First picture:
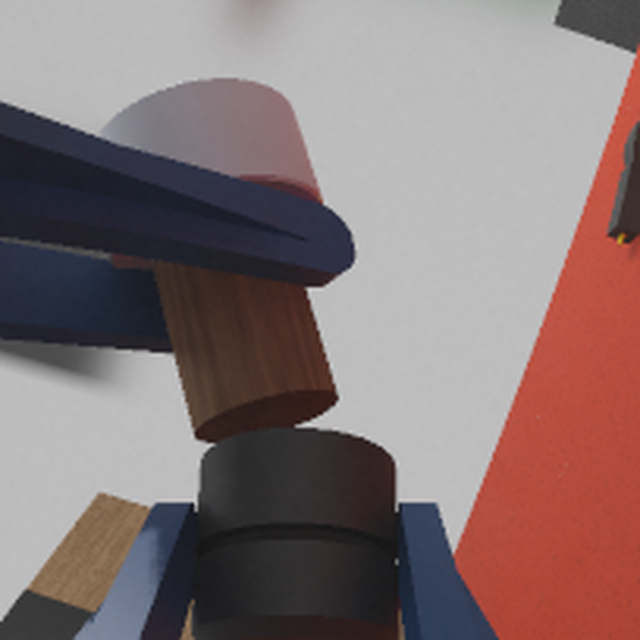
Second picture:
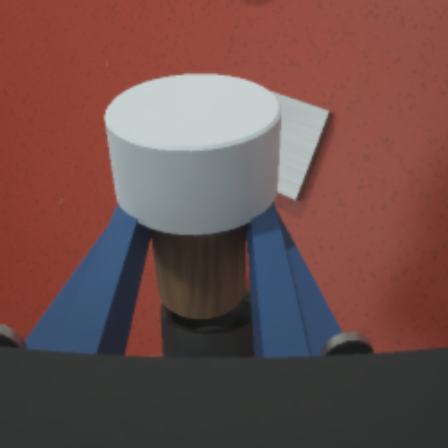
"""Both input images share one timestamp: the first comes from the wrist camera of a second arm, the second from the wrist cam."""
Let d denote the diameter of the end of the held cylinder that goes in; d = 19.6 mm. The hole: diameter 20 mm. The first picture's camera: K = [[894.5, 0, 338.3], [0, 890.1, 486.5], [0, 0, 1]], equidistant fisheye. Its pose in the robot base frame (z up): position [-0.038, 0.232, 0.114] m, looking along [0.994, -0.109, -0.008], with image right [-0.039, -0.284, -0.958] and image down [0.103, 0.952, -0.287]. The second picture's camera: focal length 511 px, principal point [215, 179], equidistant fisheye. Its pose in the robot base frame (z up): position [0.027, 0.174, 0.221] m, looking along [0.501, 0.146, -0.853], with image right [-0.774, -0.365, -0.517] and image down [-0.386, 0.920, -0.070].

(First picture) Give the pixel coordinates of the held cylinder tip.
[266, 417]
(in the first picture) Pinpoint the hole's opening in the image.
[298, 469]
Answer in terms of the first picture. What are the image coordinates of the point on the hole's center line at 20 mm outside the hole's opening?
[301, 335]
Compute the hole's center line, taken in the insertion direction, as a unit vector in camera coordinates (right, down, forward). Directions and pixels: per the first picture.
[0.00, 0.93, -0.37]
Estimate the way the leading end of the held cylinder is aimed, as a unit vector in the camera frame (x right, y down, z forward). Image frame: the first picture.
[0.27, 0.95, -0.16]
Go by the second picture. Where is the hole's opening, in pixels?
[213, 307]
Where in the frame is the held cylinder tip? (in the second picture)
[201, 286]
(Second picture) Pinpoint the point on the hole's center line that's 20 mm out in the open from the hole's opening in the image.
[212, 227]
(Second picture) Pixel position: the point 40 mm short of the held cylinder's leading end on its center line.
[193, 125]
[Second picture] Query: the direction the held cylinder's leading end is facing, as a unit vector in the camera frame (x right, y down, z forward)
[0.02, 0.84, 0.54]
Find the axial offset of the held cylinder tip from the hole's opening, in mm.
7 mm
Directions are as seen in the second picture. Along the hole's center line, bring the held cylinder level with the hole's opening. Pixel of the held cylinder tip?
[202, 314]
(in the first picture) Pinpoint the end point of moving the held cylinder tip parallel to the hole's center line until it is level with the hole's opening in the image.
[265, 468]
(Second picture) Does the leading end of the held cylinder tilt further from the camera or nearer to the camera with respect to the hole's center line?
Further
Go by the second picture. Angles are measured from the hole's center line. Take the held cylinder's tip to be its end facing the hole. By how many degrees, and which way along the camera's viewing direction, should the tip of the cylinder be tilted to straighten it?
19.9° toward the camera
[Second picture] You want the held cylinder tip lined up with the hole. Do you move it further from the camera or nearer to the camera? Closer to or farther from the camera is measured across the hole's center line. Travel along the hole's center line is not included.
Further
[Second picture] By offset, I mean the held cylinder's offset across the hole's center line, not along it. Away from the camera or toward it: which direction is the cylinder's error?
Toward the camera.
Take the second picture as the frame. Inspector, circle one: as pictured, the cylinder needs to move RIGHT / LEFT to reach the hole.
Right
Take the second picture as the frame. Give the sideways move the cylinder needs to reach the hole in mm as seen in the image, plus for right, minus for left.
+2 mm
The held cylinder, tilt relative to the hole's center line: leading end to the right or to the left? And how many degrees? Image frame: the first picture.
Right, 16.6 degrees
